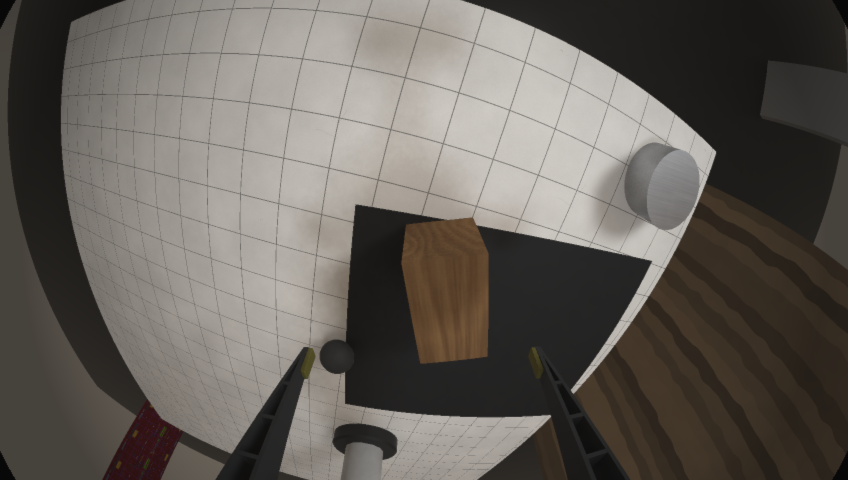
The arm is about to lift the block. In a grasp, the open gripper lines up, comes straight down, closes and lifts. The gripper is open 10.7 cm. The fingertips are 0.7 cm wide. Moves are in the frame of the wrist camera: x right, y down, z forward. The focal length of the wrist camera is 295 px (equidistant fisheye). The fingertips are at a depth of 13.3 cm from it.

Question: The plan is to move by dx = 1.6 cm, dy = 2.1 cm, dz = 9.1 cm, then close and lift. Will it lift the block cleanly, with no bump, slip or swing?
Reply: No
